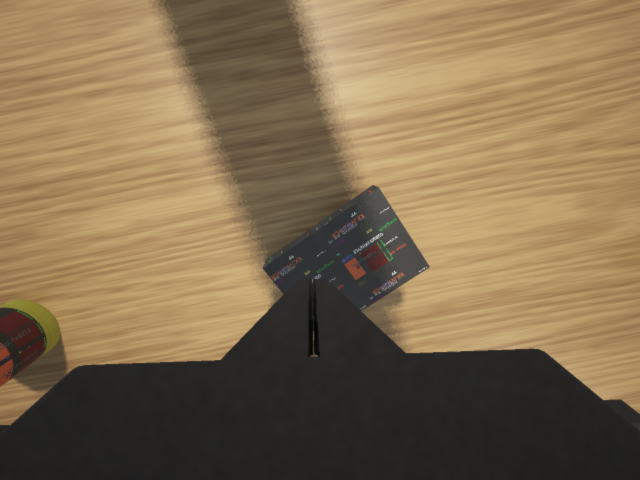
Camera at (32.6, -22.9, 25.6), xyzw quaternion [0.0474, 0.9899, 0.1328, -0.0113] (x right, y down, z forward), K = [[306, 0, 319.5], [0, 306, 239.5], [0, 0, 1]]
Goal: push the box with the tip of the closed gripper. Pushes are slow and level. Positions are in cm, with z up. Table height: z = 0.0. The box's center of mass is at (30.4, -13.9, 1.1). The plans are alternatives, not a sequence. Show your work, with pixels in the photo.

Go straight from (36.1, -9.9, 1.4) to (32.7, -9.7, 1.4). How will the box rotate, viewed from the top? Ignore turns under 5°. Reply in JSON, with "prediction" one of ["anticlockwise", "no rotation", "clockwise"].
Center of mass: (345, 263)
Path: (283, 313) to (323, 311)
Looking along the push, its line passes 4.3 cm right of the center of mass.
Pushing on the right turns it counterclockwise.
Answer: {"prediction": "anticlockwise"}

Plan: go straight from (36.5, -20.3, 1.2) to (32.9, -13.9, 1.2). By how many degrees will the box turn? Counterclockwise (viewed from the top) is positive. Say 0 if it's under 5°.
Center of mass: (345, 263)
Path: (262, 195) to (316, 265)
Looking along the push, its line passes 2.2 cm right of the center of mass.
Pushing on the right turns it counterclockwise.
Answer: 21

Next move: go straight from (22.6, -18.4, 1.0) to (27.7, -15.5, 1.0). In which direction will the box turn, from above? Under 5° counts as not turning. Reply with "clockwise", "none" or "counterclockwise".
Center of mass: (345, 263)
Path: (435, 201) to (375, 242)
The line of the push goes through the center of mass.
That leaves almost no lever to turn it.
Answer: none
